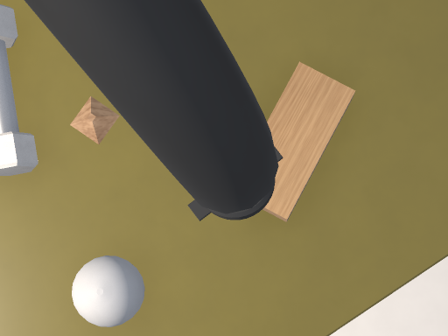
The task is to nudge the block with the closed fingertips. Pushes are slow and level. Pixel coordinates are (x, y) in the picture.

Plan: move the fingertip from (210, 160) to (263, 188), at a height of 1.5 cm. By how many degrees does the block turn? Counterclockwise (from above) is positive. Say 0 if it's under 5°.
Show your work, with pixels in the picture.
In the picture, it goes mostly right.
The center of mass is at (293, 142).
The push's line passes below the center of mass.
Pushing right, below the center of mass, turns it counterclockwise.
Answer: 19
